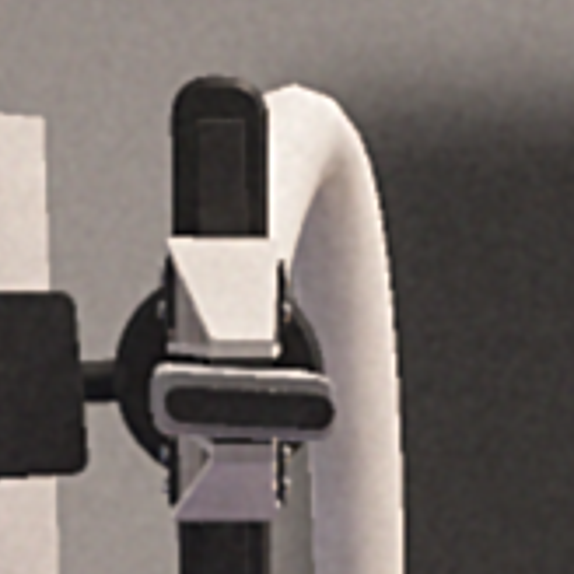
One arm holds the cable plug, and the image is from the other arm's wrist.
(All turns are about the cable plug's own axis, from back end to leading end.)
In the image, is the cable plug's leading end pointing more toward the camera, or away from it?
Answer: toward

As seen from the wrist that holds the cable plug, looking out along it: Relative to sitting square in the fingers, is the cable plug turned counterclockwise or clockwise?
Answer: counterclockwise
